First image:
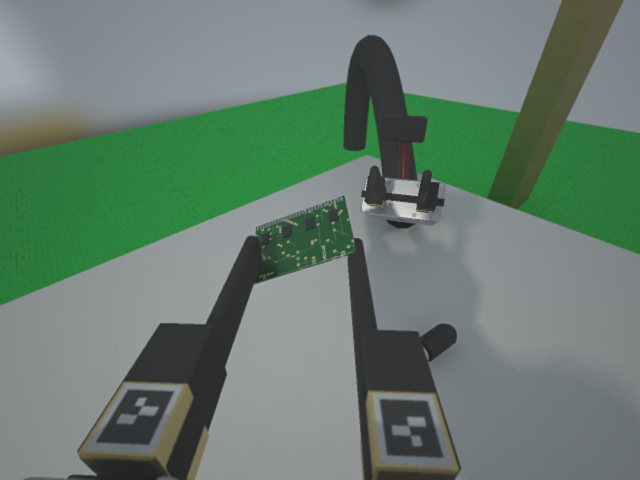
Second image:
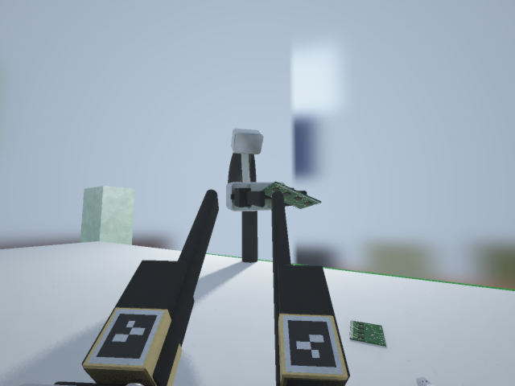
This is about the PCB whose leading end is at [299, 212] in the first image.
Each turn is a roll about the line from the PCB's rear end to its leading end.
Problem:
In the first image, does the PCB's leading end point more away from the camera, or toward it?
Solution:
away

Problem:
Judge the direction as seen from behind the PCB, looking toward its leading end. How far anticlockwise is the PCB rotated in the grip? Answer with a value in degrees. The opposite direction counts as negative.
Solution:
21

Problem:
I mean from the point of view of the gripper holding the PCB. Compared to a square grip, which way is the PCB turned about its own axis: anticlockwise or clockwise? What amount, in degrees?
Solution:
anticlockwise, 21 deg

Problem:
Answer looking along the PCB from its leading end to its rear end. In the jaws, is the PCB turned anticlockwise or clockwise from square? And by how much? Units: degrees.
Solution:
clockwise, 21 deg

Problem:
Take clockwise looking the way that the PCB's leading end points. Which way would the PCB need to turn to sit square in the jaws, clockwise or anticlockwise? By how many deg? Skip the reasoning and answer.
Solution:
clockwise, 21 deg
